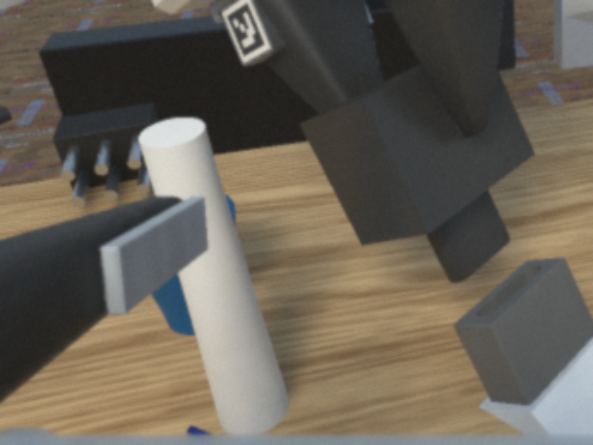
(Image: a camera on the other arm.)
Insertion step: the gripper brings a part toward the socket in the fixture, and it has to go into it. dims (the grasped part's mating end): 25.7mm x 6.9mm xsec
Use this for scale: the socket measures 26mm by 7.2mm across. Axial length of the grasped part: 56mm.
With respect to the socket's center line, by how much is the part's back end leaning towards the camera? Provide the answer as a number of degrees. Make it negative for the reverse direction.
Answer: 0
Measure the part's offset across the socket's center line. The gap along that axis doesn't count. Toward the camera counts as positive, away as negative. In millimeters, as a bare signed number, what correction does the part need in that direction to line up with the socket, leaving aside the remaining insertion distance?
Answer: 3.2
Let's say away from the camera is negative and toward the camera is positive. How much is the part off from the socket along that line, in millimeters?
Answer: -3.2 mm
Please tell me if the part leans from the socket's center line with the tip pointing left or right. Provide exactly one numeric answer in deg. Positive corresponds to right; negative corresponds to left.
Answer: 0
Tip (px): (481, 260)
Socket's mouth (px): (510, 289)
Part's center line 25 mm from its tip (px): (443, 181)
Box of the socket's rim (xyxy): [477, 265, 541, 315]
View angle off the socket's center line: 70°
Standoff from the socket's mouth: 10.3 mm
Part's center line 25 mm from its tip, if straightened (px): (443, 181)
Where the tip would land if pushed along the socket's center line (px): (496, 292)
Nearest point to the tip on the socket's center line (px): (495, 257)
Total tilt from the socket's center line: 0°
